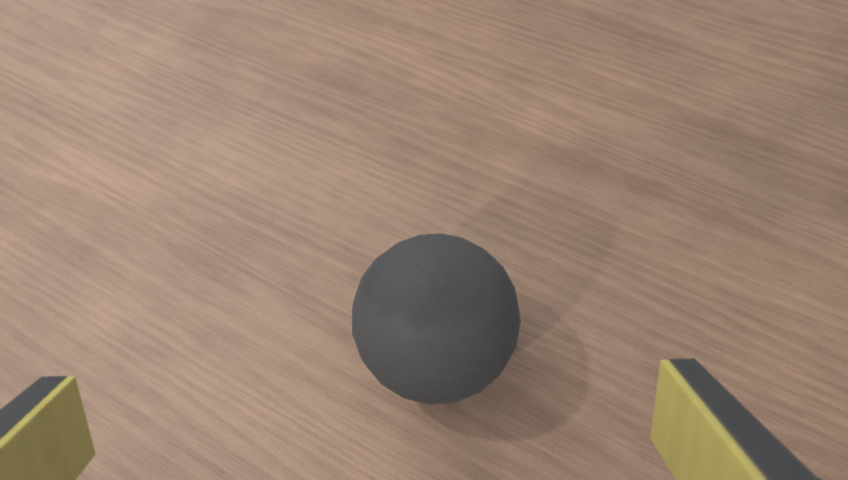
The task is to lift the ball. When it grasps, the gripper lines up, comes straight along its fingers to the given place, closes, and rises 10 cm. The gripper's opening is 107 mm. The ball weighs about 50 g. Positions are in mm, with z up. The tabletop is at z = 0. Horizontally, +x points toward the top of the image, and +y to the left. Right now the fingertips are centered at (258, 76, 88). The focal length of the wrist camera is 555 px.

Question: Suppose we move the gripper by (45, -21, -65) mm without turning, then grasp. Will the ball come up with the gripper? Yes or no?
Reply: Yes
